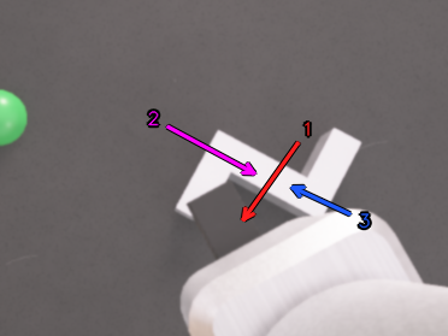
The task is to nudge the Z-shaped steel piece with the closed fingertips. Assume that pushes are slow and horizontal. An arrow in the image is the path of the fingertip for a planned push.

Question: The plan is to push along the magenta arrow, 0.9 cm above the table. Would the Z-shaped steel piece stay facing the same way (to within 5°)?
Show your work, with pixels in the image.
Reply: The push goes from (168, 126) to (253, 173).
In the image, it goes mostly right.
The center of mass is at (264, 177).
The push's line passes through the center of mass.
Pushing right, through the center of mass, slides it with almost no turn.
Answer: Yes
